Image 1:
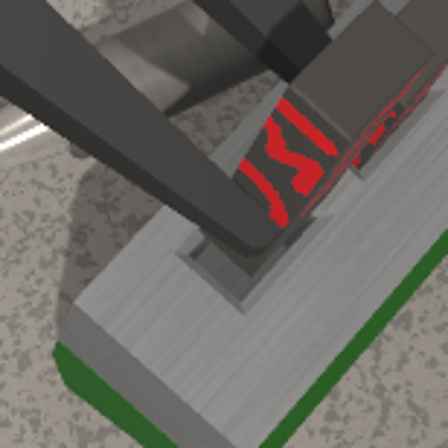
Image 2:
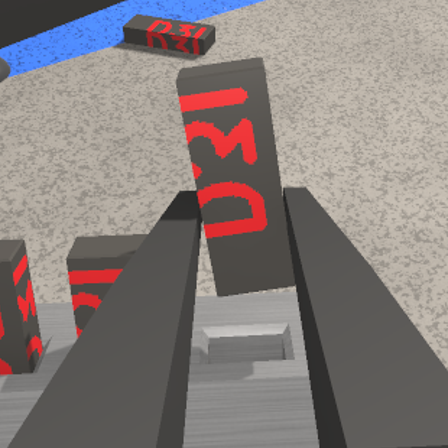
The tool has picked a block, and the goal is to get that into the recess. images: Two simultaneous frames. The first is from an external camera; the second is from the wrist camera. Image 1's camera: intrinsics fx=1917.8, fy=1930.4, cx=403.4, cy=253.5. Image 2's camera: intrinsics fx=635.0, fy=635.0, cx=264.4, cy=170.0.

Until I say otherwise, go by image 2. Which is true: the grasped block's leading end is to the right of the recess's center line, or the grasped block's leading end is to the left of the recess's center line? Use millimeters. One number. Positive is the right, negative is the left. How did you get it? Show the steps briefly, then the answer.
Tip at (255, 280), recess at (246, 342)
Gap along the axis ≈ 14.7 mm
Pushed straight in, it lands at (257, 342)
Its miss has a component of 11.4 px to the right
Scale that way ≈ 4.83 px/mm
Offset = 11.4 / 4.83 = 2.4 mm
Answer: 2.4

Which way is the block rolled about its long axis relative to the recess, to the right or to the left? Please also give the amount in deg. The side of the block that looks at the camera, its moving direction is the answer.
1° left

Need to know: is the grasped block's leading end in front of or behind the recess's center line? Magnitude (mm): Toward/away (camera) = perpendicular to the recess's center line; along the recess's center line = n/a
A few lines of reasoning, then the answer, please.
Image 2: tip at (255, 280), recess at (246, 342)
Image 1: tip at (262, 215), recess at (255, 233)
Let g be the gap along the axis, d the offset away from image 2's camera, and s the offset to the right in image 2
s ≈ 2.4 mm
In image 2 it looks 11.8 mm out along the axis: 0.81 g + 0.59 d - 0.01 s = 11.8
In image 1 it looks -0.6 mm across the axis (right is positive): 0.99 d - 0.16 s = -0.6
Solving: g = 14.8 mm, d = -0.2 mm
Answer: 0.2 mm in front

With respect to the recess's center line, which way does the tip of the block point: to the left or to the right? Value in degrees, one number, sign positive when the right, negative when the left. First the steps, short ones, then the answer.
Tip at (255, 280)
30 mm back along its center line: (232, 139)
If it were straight, that would be at (252, 136)
The difference has a component of 20.0 px to the left
At about 5.51 px/mm, that's 20.0 / 5.51 = 3.6 mm
Its back end leans asin(3.6 / 30) = 7° that way, so its tip points to the right
Answer: 7

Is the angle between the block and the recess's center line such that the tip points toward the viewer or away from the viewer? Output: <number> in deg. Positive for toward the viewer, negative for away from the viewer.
-1

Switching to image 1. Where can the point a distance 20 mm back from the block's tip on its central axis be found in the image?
(304, 153)

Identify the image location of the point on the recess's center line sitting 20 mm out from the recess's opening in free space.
(283, 191)

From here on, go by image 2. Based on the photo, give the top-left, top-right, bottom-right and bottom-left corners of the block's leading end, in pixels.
(218, 274), (291, 264), (295, 287), (217, 298)

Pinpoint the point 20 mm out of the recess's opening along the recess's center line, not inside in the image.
(243, 257)

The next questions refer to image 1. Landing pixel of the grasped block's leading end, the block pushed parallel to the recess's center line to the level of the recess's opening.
(242, 244)

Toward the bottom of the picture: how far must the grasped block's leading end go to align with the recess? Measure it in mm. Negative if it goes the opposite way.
-1.7
